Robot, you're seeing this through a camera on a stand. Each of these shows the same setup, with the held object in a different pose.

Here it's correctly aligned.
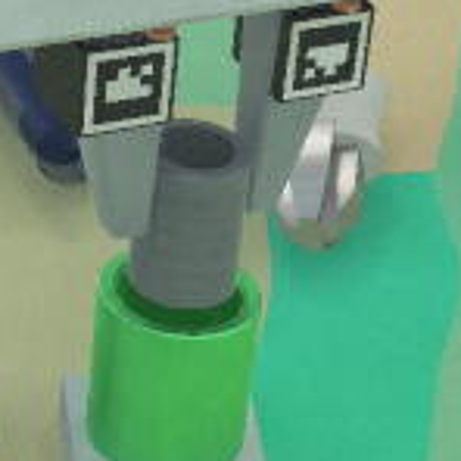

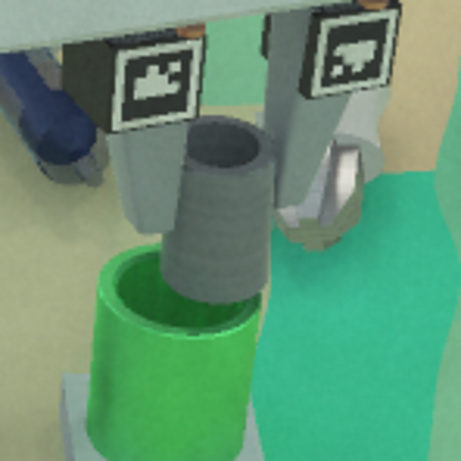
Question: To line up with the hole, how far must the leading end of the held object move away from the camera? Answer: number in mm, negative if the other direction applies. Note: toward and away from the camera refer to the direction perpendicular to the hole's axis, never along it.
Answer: -4

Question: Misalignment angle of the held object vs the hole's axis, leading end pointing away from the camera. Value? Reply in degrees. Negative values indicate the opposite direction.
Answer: 2

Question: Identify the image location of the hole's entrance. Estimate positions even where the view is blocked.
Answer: (180, 288)

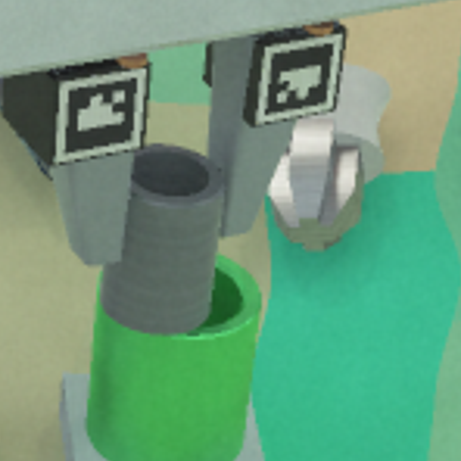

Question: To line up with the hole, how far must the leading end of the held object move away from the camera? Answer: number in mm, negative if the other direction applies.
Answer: 5

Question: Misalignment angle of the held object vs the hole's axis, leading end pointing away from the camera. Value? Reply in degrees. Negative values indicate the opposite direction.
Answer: 0

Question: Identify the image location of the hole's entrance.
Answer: (180, 288)

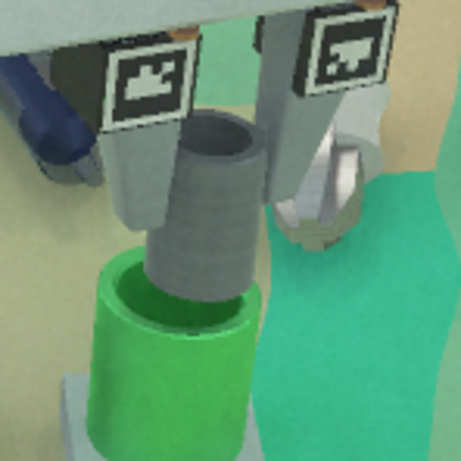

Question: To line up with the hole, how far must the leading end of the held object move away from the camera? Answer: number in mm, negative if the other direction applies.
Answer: 5

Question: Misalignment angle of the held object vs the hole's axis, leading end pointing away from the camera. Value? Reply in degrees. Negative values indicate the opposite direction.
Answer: -3

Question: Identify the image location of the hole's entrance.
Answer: (180, 288)

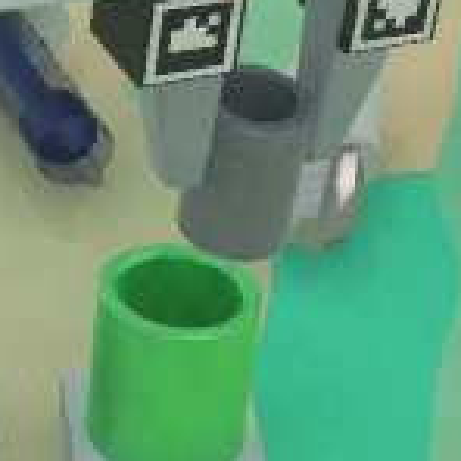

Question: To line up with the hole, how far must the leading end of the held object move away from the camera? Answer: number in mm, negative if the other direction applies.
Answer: 12

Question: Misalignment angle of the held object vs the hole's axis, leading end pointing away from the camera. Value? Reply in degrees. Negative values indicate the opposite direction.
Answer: 5

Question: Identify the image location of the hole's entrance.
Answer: (180, 288)

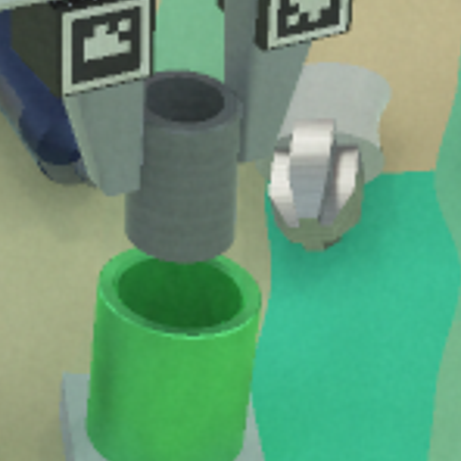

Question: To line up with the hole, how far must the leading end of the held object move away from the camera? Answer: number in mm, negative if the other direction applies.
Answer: -2

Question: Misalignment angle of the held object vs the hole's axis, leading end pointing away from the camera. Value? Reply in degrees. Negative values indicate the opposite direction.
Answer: 2

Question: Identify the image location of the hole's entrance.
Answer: (180, 288)

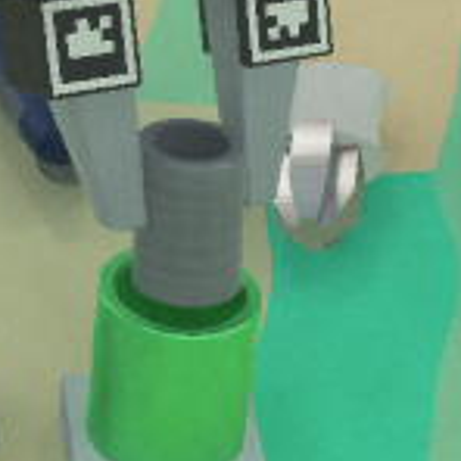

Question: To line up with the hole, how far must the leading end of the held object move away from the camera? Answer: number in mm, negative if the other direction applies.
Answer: -1

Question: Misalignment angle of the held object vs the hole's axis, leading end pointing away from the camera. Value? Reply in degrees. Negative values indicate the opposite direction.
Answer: -6

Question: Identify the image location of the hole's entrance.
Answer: (180, 288)

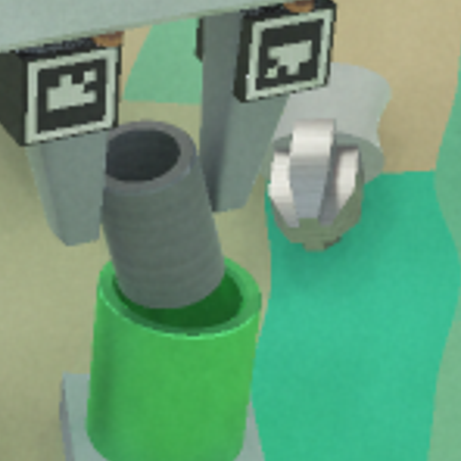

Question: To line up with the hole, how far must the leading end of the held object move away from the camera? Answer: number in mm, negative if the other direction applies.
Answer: -1

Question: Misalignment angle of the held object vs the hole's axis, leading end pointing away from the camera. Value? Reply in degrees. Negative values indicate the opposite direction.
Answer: 9

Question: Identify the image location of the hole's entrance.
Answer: (180, 288)
